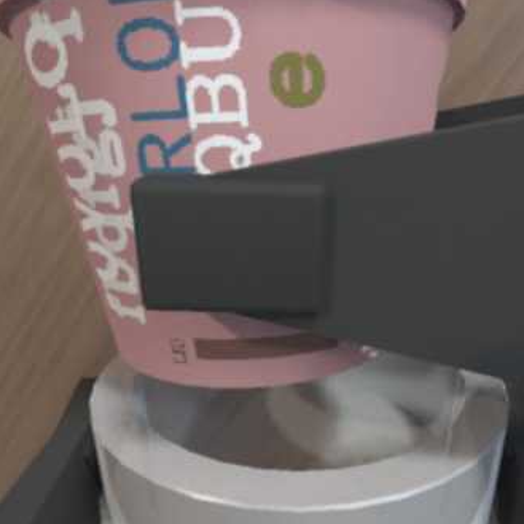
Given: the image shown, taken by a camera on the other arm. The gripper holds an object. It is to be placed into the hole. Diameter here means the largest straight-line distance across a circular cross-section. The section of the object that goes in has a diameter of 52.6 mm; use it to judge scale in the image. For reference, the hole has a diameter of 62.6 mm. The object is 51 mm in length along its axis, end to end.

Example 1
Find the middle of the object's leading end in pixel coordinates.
(260, 324)

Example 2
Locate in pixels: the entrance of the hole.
(299, 366)

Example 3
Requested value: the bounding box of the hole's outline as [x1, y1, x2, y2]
[133, 311, 465, 469]

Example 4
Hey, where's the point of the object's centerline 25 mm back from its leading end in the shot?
(251, 192)

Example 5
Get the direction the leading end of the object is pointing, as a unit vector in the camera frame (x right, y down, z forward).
[0.04, 0.94, 0.35]

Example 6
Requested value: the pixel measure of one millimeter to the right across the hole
5.1

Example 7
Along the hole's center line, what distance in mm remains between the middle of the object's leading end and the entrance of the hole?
7.7 mm

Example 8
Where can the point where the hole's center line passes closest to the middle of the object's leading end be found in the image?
(299, 330)

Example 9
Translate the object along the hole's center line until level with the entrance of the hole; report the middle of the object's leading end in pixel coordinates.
(261, 360)

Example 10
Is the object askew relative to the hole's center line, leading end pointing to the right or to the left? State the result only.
Right

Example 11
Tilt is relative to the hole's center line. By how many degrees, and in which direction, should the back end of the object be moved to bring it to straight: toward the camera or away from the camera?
2°, toward the camera

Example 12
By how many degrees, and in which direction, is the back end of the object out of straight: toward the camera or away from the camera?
2°, away from the camera

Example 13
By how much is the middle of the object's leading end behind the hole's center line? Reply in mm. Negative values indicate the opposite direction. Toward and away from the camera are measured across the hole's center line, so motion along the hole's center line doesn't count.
3.1

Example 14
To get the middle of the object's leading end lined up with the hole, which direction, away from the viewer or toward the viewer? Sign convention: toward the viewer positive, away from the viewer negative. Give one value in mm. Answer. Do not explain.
3.1
